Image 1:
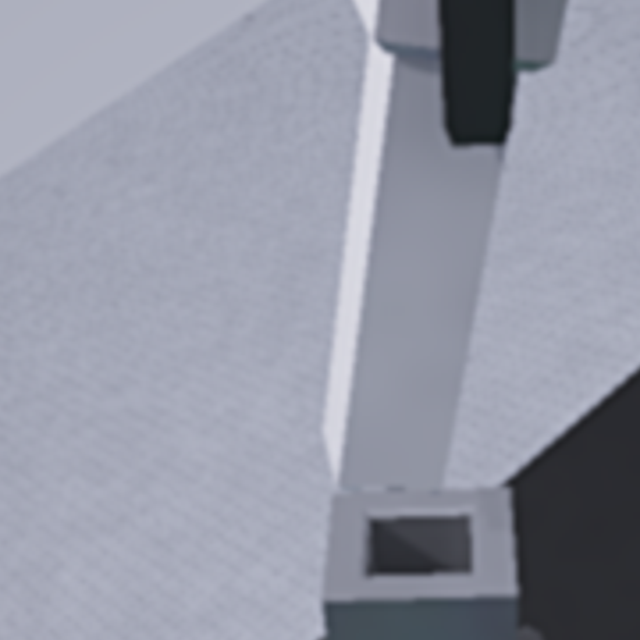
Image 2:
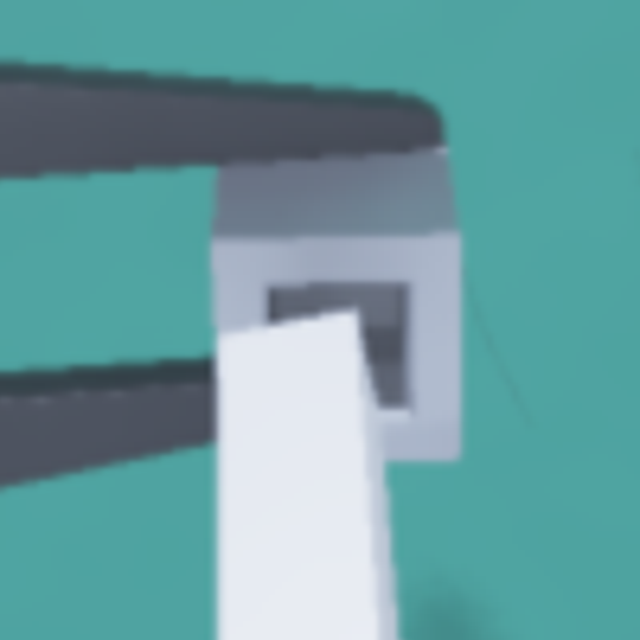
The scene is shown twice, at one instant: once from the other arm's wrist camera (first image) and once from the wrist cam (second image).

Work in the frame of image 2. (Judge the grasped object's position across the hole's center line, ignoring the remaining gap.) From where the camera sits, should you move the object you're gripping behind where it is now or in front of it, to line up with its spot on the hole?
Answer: Behind
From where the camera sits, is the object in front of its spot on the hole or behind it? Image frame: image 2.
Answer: in front
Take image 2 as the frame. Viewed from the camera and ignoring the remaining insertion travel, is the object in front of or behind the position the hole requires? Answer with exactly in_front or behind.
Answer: in_front
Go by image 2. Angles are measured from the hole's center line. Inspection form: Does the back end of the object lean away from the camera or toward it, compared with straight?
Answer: The back end leans 11° away from the camera.
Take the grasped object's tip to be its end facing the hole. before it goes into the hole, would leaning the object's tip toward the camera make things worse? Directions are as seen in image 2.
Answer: yes
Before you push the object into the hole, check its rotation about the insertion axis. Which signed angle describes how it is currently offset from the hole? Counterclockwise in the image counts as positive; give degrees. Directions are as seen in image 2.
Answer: +10°
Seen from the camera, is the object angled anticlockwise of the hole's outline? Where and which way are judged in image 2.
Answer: Yes
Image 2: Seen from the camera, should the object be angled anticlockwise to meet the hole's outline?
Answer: No
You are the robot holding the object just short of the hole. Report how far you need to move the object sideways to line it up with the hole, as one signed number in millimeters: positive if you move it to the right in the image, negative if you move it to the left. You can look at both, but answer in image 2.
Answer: +2 mm
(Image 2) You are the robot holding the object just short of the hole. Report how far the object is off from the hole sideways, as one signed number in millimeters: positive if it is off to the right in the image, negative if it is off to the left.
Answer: -2 mm
